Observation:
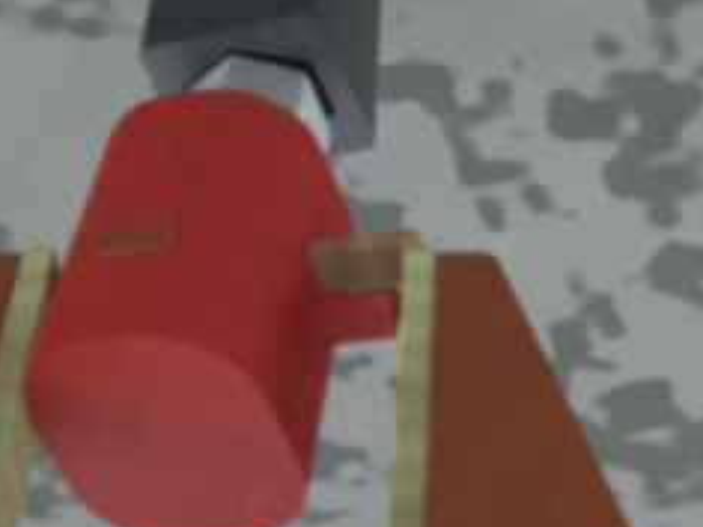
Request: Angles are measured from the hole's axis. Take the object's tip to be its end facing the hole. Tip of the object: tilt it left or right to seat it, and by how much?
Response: Left by 6°
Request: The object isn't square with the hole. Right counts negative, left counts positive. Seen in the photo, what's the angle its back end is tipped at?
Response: 6°
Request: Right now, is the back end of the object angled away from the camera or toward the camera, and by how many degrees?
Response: Toward the camera, 4 degrees
